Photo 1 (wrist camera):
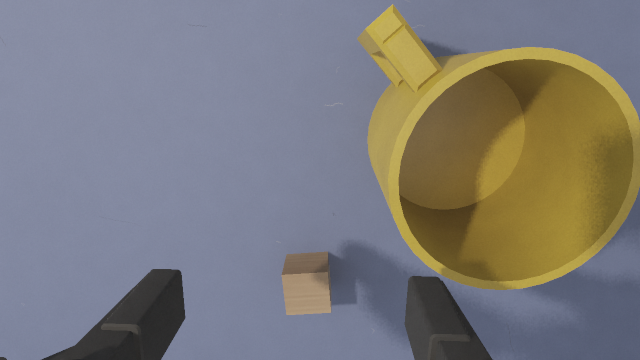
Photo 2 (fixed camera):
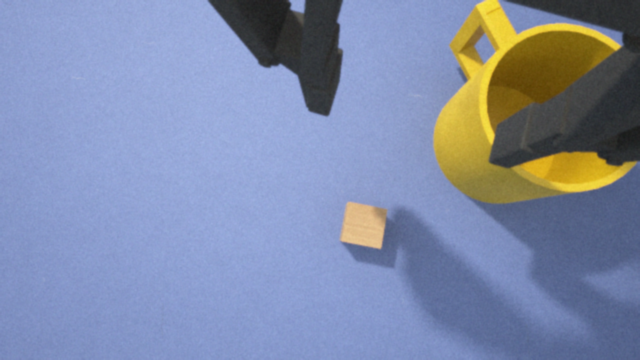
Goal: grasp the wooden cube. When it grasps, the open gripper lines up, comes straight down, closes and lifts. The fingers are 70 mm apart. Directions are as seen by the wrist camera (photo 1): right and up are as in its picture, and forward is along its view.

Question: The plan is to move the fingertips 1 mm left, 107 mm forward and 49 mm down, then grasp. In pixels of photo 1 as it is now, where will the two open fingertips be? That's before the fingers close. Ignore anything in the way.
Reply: (244, 325) and (364, 329)

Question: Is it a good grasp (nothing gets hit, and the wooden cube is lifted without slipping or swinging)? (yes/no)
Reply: no

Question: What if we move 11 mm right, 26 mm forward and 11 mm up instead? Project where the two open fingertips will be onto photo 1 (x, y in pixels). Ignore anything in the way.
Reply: (235, 247) and (419, 251)

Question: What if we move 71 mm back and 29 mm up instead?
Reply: (7, 236) and (521, 250)

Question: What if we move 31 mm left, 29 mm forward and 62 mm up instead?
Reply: (130, 115) and (309, 119)

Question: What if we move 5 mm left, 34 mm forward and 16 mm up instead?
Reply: (200, 229) and (375, 234)

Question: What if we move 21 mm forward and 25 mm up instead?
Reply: (203, 211) and (393, 216)

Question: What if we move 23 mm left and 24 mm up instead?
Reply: (111, 220) and (332, 226)
